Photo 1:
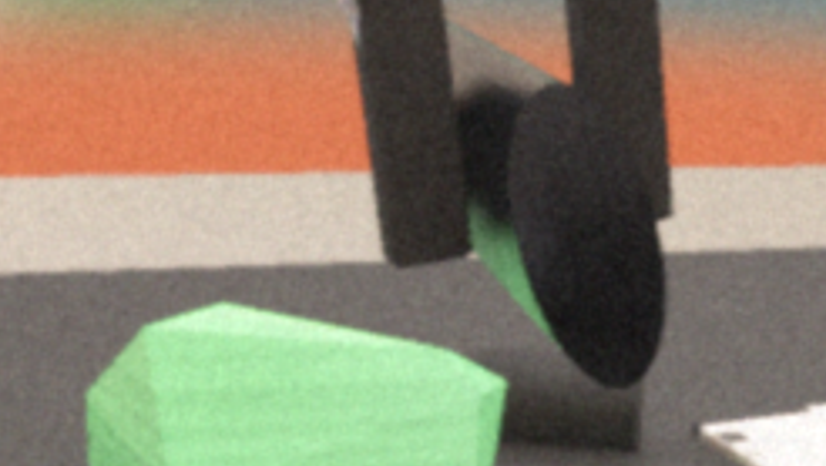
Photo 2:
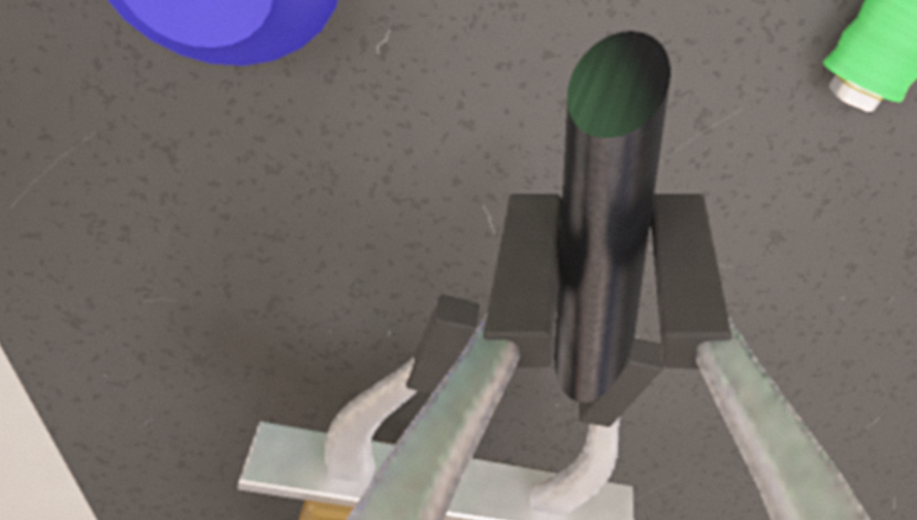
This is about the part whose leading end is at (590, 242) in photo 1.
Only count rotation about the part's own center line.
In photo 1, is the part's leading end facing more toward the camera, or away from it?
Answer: toward

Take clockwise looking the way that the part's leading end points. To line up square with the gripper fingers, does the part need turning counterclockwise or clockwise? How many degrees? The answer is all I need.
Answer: 11° counterclockwise

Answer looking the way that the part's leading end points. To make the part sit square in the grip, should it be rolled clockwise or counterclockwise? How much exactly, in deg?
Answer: 11° counterclockwise

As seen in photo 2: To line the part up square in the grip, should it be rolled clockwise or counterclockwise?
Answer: counterclockwise

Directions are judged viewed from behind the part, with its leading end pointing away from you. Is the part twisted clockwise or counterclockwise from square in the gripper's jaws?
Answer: clockwise
